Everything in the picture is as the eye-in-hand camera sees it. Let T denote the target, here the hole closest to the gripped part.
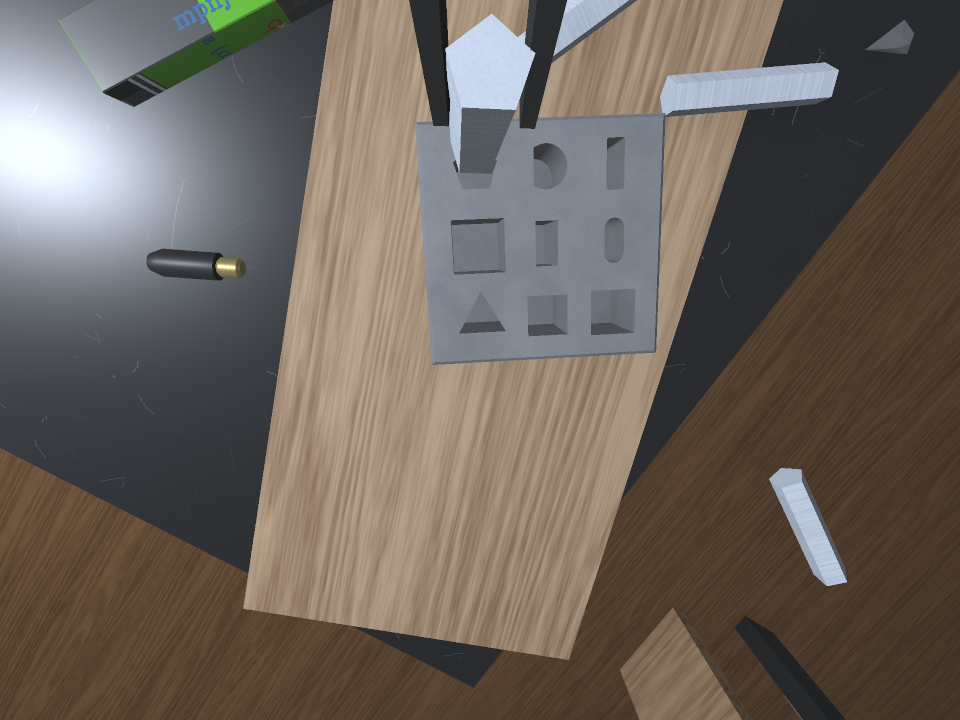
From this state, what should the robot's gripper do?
Turn the gripped part 4° anticlockwise, as seen from its upper end. Shift the gripped part 0.0018 m to the right. Then slide it straight in.
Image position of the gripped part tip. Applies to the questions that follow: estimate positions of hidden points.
(475, 150)
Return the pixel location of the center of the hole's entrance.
(475, 169)
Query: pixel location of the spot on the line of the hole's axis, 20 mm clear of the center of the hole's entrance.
(476, 161)
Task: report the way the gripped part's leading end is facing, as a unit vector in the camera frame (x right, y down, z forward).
[-0.05, -0.22, 0.97]
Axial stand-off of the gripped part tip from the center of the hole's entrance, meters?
Hard to tell when looking along the axis: roughly 0.0260 to 0.0530 m. A look from the side would help.
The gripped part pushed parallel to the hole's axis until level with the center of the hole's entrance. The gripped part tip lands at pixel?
(471, 168)
